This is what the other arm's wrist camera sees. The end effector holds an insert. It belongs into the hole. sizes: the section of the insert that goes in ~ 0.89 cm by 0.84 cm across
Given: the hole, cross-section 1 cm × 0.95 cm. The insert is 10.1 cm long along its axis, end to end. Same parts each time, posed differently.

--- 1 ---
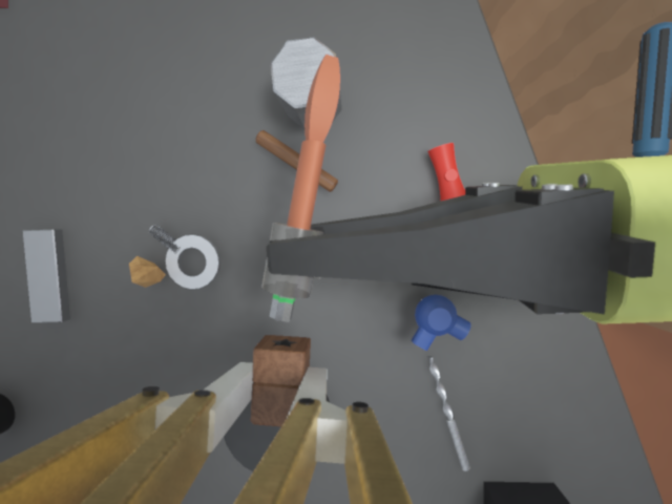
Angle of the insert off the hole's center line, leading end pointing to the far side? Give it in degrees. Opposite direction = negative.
2
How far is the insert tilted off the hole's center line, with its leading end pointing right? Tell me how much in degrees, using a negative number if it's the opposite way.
-8
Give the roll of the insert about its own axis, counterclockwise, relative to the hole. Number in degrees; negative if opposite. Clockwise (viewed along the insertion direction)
19
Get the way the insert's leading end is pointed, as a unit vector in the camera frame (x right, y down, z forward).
[-0.19, 0.98, 0.08]

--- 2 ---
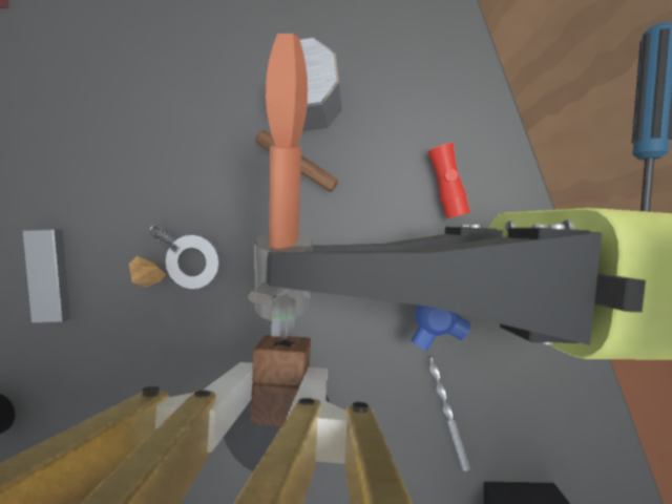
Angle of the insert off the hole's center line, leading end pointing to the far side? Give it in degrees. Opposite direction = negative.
15
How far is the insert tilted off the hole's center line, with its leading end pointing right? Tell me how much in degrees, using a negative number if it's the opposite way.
1
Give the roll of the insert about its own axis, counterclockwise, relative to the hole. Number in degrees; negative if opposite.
-11
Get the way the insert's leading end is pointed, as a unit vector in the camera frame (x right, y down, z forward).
[-0.06, 0.94, 0.33]

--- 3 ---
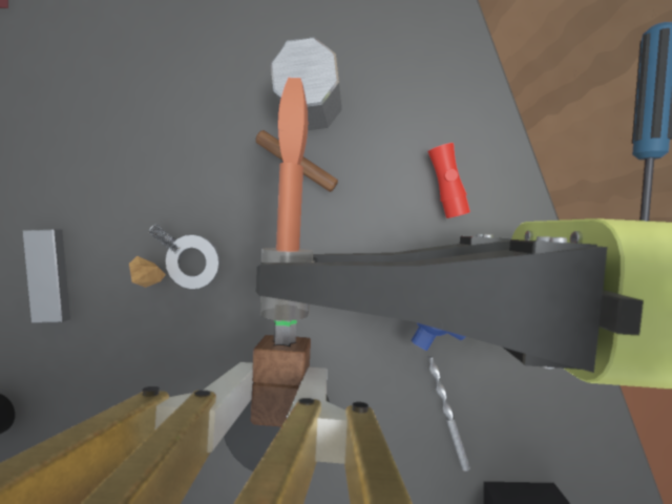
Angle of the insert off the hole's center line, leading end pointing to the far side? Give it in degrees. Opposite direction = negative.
0
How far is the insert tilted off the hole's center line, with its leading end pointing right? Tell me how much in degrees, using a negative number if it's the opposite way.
0
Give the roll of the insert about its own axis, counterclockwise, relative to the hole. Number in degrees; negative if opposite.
0
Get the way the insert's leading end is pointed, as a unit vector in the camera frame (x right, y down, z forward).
[-0.05, 1.00, 0.07]

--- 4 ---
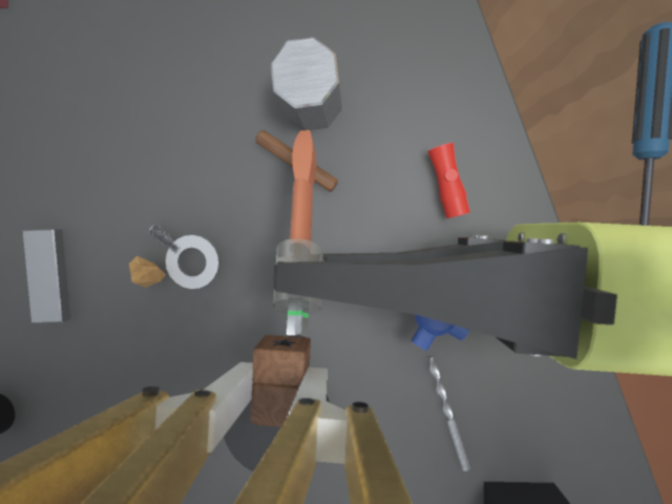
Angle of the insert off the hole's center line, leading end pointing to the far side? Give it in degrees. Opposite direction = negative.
-28
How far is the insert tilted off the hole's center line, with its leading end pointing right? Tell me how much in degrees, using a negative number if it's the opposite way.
-1
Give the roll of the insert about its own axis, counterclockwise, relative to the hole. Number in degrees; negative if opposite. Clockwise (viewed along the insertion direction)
-6
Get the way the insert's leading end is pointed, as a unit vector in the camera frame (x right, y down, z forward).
[-0.01, 0.91, -0.41]

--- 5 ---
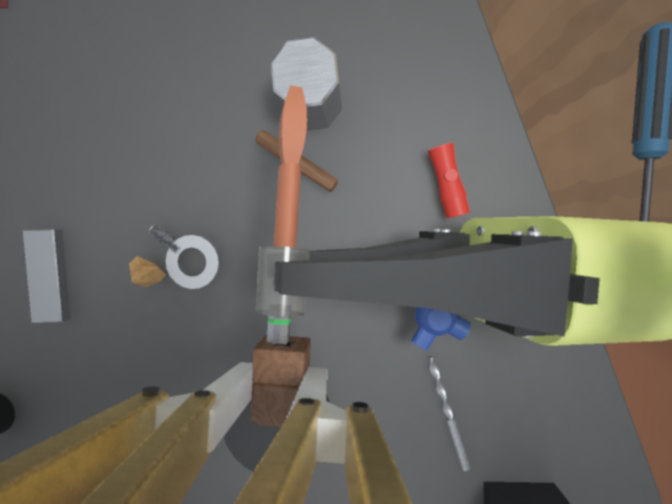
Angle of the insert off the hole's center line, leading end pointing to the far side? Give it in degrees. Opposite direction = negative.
-6
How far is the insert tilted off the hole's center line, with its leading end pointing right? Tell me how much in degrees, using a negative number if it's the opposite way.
-1
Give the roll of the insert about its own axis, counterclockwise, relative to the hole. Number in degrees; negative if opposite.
17
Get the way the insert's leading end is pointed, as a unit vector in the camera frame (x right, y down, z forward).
[-0.06, 1.00, -0.04]

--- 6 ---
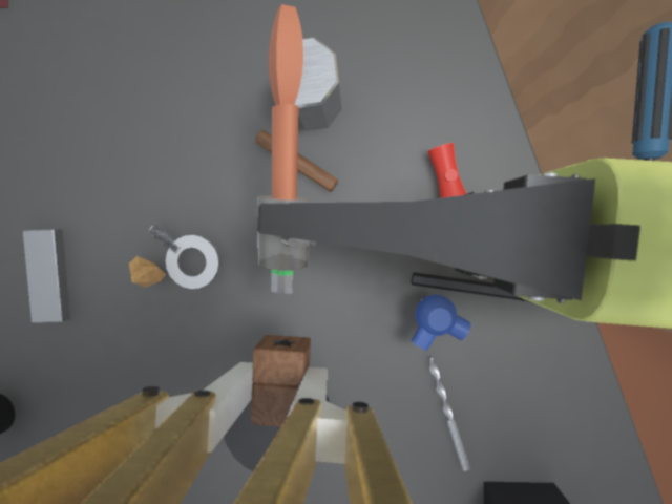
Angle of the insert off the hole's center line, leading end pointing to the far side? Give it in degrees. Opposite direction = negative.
8
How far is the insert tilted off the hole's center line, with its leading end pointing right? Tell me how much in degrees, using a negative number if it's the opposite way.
2
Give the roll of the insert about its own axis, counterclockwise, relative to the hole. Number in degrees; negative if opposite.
26
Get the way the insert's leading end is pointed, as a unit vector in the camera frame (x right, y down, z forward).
[-0.04, 0.98, 0.21]

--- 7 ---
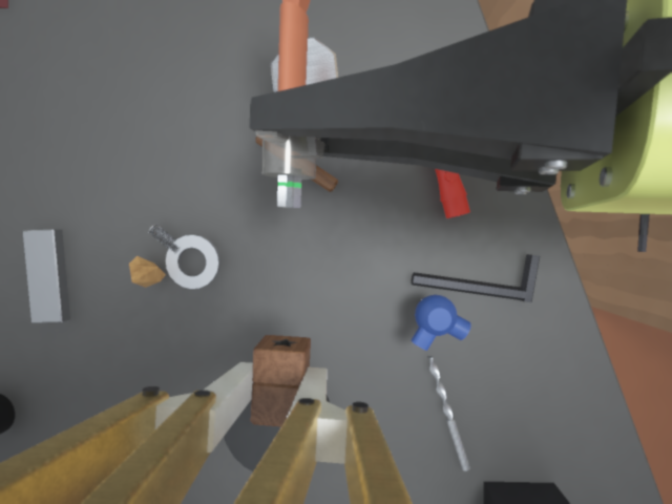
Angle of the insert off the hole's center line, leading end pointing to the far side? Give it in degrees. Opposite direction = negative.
2
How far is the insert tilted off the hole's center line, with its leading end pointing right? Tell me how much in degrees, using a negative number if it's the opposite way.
1
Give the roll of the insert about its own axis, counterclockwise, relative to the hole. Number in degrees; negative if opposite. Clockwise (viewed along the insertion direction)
-13
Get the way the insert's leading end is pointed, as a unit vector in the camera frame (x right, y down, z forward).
[-0.05, 0.99, 0.11]

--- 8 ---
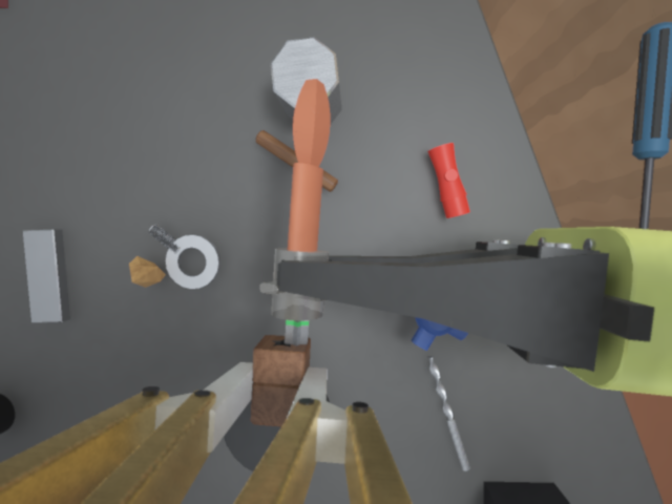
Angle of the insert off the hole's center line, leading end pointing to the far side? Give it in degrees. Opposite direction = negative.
0
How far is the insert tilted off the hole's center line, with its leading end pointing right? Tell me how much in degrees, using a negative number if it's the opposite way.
-2
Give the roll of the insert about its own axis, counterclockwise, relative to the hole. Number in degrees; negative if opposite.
-25
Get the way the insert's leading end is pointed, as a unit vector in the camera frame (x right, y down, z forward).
[-0.08, 0.99, 0.06]
